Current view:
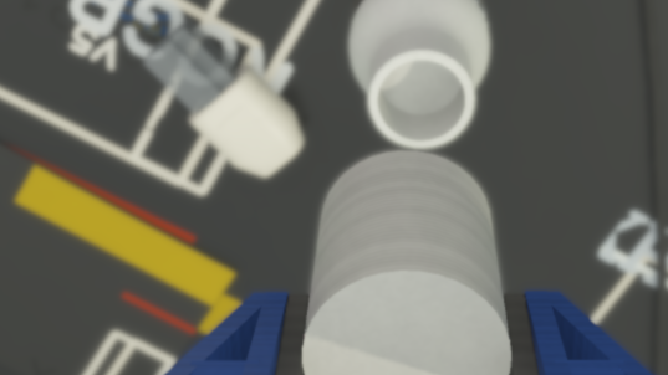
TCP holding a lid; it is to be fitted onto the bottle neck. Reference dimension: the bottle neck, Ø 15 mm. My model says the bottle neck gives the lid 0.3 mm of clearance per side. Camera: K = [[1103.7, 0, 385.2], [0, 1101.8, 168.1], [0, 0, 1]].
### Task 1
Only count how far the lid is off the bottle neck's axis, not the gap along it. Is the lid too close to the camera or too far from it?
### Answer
Too close
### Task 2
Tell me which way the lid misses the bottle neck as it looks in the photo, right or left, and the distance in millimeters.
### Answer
Left, 2.3 millimeters
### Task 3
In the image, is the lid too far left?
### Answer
Yes
